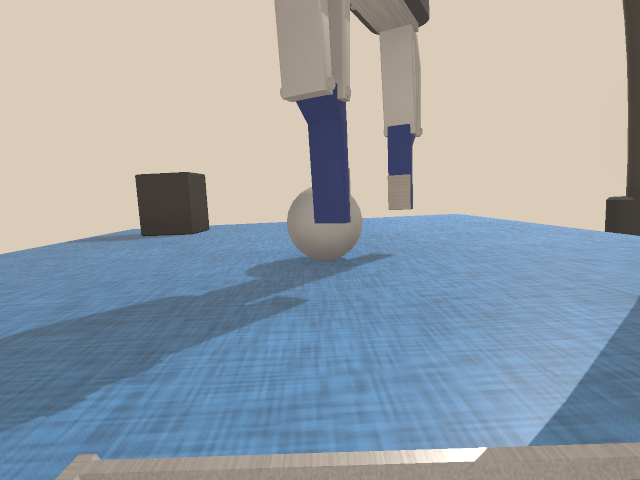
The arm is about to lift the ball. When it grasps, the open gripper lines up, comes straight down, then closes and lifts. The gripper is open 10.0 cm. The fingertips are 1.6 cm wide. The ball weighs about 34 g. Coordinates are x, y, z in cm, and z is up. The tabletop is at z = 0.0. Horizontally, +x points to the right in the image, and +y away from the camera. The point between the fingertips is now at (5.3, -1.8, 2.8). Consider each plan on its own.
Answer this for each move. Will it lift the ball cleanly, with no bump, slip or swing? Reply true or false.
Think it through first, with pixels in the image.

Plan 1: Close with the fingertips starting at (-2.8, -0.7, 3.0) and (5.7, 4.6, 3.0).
Open fingertips: (237, 216) and (366, 207)
Their height above the table: 3.0 cm
Way in: clear.
The fingers overlap it by 1.3 cm from their tips.
They meet a corner or a slope.
That's too steep for friction to hold.
Answer: false

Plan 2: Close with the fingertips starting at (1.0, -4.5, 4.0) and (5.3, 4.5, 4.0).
Open fingertips: (294, 197) and (360, 194)
Their height above the table: 4.0 cm
Way in: clear.
The fingers overlap it by 0.7 cm from their tips.
They meet a corner or a slope.
That's too steep for friction to hold.
Answer: false

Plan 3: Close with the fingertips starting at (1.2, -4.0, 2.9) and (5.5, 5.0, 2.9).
Open fingertips: (300, 218) and (362, 208)
Their height above the table: 2.9 cm
Way in: clear.
The fingers overlap it by 1.8 cm from their tips.
Width at the pads: 4.5 cm
Once gripped, the pads press on it about 10° from head-on.
Weight: about 34 g
Center of mass: (324, 222), 0.6 cm horizontally from the middle of where it's gripped
The pads can hold that.
Answer: true

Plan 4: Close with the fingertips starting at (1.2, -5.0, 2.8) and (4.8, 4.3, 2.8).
Open fingertips: (299, 223) and (355, 211)
Their height above the table: 2.8 cm
Way in: clear.
The fingers overlap it by 2.0 cm from their tips.
Width at the pads: 4.6 cm
Once gripped, the pads press on it about 10° from head-on.
Weight: about 34 g
Center of mass: (324, 222), 0.7 cm horizontally from the middle of where it's gripped
The pads can hold that.
Answer: true

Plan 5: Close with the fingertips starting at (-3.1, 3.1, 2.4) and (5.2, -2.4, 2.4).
Open fingertips: (246, 222) and (374, 223)
Their height above the table: 2.4 cm
Way in: clear.
The fingers overlap it by 2.4 cm from their tips.
Width at the pads: 4.7 cm
Once gripped, the pads press on it head-on.
Weight: about 34 g
Center of mass: (324, 222), 0.6 cm horizontally from the middle of where it's gripped
The pads can hold that.
Answer: true

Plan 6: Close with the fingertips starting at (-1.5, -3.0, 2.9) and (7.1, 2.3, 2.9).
Open fingertips: (253, 220) and (390, 209)
Their height above the table: 2.9 cm
Way in: clear.
The fingers overlap it by 1.9 cm from their tips.
Width at the pads: 4.5 cm
Once gripped, the pads press on it about 10° from head-on.
Weight: about 34 g
Center of mass: (324, 222), 0.6 cm horizontally from the middle of where it's gripped
The pads can hold that.
Answer: true

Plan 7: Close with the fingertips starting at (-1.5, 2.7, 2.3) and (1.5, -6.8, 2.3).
Open fingertips: (268, 222) and (304, 235)
Their height above the table: 2.3 cm
Way in: clear.
The fingers overlap it by 0.8 cm from their tips.
They only catch its edge, so the first finger pushes it aside.
Answer: false

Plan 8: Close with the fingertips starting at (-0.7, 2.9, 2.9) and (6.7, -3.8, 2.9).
Open fingertips: (279, 214) and (406, 215)
Their height above the table: 2.9 cm
Way in: clear.
The fingers overlap it by 1.9 cm from their tips.
Width at the pads: 4.5 cm
Once gripped, the pads press on it about 10° from head-on.
Weight: about 34 g
Center of mass: (324, 222), 0.1 cm horizontally from the middle of where it's gripped
The pads can hold that.
Answer: true
